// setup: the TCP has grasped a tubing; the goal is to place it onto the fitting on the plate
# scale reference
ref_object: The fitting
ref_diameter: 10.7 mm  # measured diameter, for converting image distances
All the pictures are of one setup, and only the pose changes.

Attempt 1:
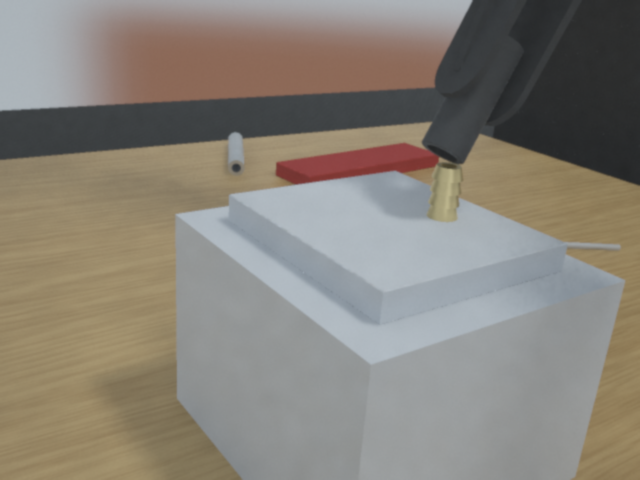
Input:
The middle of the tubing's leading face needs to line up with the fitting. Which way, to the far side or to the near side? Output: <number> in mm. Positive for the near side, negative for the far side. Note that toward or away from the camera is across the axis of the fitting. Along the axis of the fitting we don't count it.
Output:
-1.5

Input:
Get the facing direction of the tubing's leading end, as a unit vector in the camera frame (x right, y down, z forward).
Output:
[-0.48, 0.88, -0.02]

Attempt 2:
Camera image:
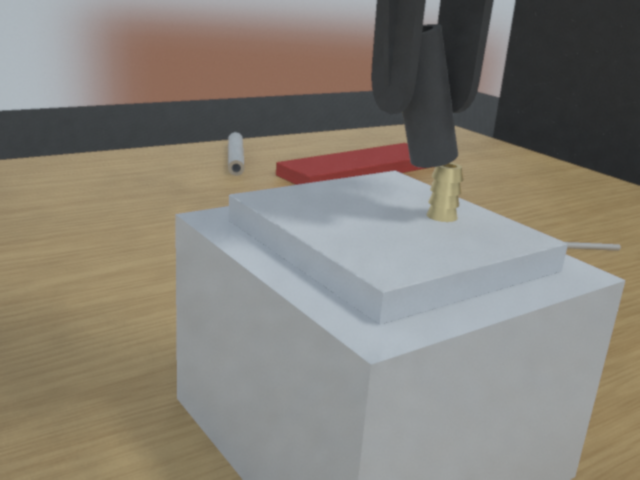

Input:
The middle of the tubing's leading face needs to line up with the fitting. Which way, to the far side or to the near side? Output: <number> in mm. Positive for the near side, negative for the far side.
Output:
-4.1

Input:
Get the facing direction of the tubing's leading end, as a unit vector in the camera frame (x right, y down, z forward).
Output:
[0.21, 0.88, 0.42]

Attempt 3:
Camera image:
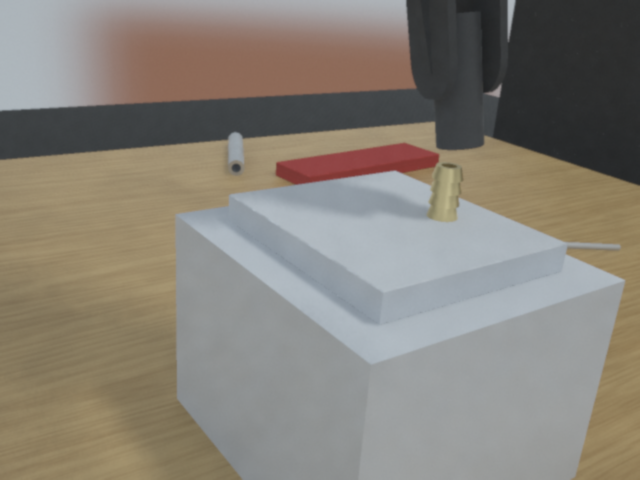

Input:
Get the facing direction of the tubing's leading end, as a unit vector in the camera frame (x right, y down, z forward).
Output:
[0.09, 0.96, 0.27]

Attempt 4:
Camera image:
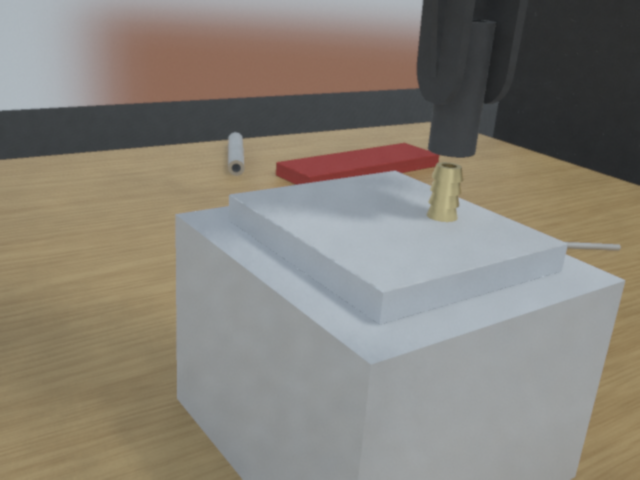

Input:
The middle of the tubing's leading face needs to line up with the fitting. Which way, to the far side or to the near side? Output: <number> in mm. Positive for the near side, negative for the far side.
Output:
0.0

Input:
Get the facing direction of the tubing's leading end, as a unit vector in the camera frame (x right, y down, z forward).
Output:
[-0.07, 0.92, 0.38]

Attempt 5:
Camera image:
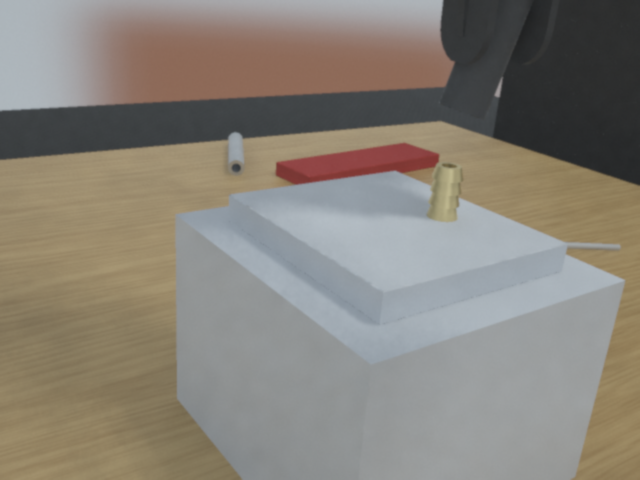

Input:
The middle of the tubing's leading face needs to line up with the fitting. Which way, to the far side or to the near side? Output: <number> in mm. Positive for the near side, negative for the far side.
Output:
0.4

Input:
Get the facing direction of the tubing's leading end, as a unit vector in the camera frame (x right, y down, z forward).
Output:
[-0.33, 0.91, 0.24]

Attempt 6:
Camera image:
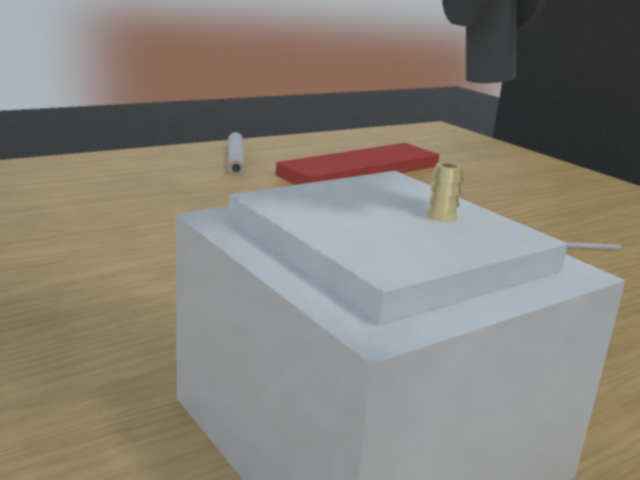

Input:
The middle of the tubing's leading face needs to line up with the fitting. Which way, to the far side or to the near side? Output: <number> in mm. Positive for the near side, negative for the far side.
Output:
6.8

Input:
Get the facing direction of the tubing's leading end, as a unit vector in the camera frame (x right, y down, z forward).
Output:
[0.08, 0.92, 0.37]

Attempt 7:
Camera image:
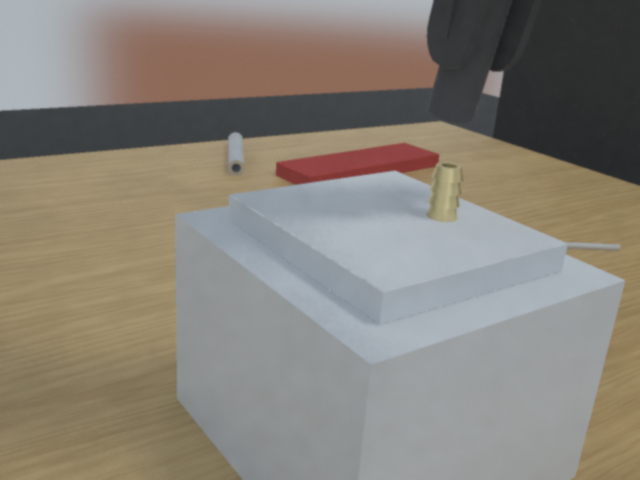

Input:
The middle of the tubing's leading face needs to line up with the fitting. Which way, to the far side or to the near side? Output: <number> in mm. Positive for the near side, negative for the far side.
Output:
3.5

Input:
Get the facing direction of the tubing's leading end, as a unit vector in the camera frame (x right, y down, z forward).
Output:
[-0.19, 0.84, 0.51]

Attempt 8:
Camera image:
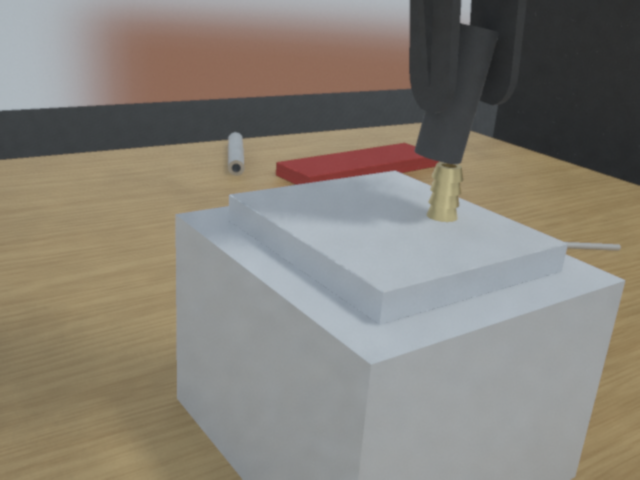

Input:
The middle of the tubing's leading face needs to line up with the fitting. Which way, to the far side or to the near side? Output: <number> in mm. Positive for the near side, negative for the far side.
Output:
-5.6

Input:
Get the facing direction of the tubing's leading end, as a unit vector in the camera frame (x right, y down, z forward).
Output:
[-0.22, 0.93, 0.30]
